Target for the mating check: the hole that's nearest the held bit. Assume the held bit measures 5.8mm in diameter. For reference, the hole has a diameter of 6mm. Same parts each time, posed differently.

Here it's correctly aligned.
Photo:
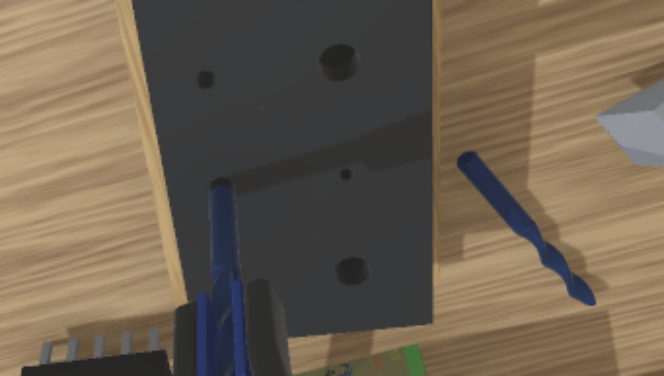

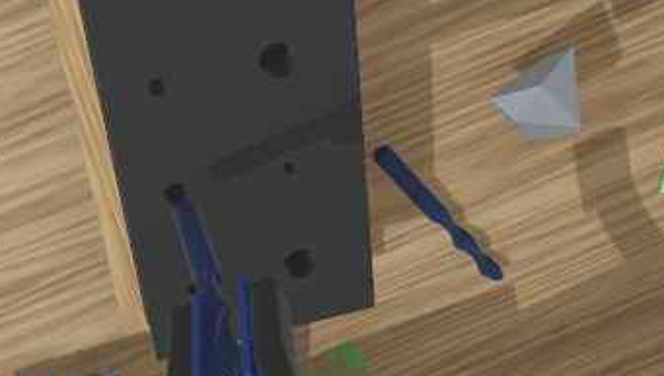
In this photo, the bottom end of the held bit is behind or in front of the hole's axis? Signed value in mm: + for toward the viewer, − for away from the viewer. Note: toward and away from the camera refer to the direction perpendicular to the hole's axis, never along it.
2

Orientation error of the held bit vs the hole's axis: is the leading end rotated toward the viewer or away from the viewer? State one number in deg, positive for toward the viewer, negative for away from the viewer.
0

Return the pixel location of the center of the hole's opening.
(176, 194)

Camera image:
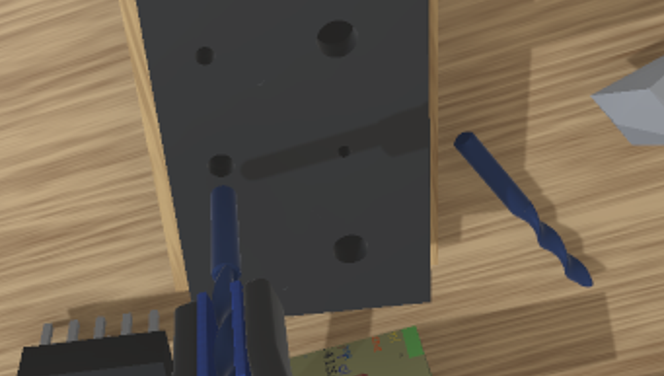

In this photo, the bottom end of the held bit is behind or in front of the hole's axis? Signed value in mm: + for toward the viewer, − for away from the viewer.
-3

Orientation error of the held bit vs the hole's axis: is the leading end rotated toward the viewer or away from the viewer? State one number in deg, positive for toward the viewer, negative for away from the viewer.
0

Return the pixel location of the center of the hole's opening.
(221, 165)

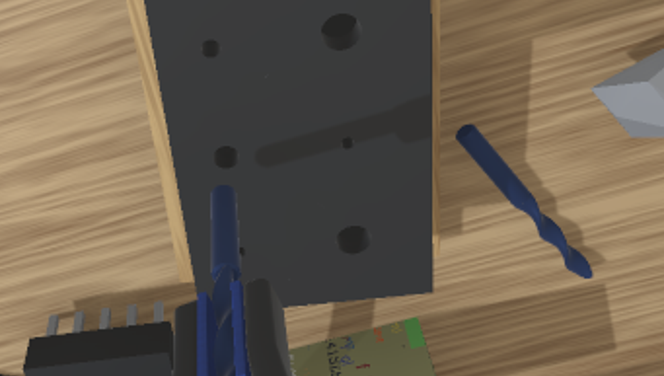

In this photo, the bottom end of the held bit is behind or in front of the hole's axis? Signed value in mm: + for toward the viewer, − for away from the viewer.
-3

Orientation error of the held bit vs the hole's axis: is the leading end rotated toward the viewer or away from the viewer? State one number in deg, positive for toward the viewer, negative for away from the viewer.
0

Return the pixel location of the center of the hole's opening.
(226, 157)

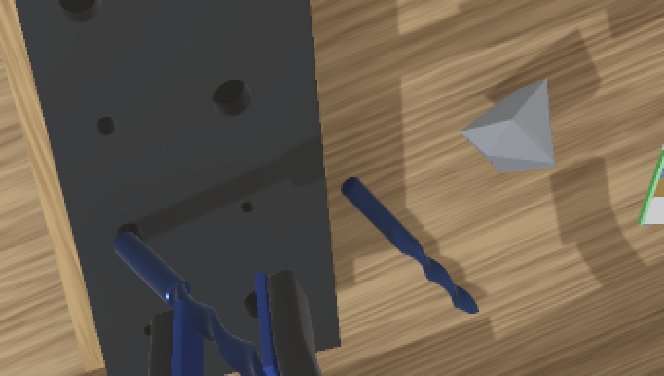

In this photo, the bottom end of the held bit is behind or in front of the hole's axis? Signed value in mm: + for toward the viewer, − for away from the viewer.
0

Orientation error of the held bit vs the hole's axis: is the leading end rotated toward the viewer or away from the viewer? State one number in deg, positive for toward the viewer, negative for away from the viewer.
-4

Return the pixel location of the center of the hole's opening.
(129, 234)

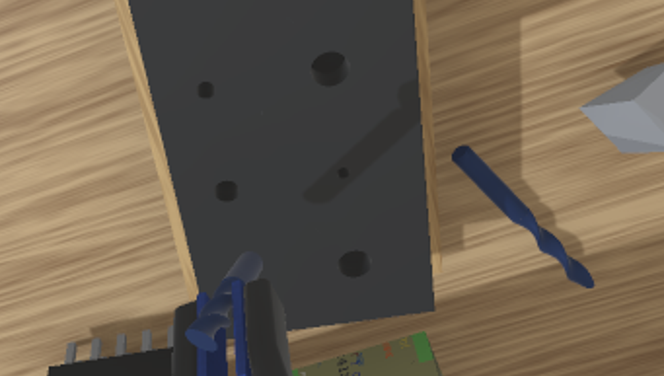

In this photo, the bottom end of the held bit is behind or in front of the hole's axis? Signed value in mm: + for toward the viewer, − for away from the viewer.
-8

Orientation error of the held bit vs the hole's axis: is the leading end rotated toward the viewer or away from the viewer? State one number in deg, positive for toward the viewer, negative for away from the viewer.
-28

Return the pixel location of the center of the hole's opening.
(226, 191)
